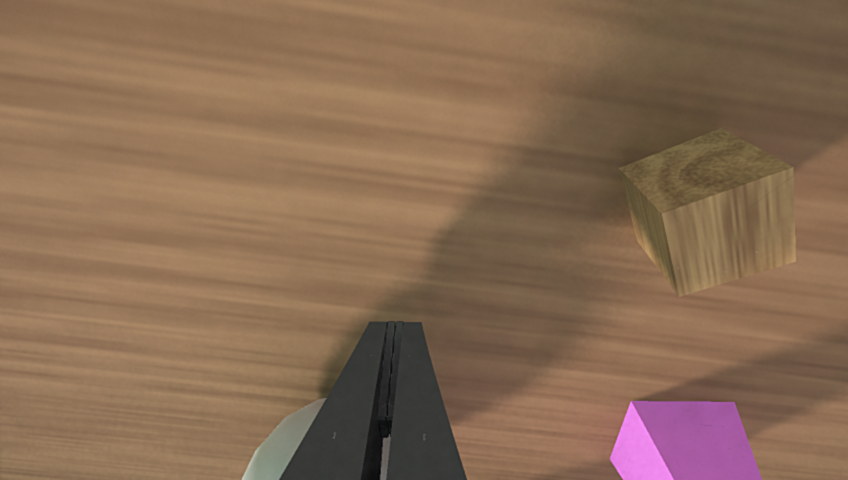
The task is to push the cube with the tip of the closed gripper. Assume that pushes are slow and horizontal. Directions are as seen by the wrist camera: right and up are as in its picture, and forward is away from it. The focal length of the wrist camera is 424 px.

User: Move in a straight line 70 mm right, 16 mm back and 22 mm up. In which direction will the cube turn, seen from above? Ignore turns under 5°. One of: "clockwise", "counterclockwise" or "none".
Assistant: counterclockwise

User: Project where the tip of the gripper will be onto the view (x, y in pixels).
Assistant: [706, 246]

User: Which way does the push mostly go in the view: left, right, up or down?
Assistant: right

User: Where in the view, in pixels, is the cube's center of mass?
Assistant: [700, 211]

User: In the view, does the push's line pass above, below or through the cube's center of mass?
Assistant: Below it

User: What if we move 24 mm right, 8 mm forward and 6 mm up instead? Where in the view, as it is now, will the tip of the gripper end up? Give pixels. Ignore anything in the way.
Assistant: [485, 302]

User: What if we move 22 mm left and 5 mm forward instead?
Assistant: [318, 327]

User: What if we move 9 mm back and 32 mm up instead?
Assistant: [394, 208]
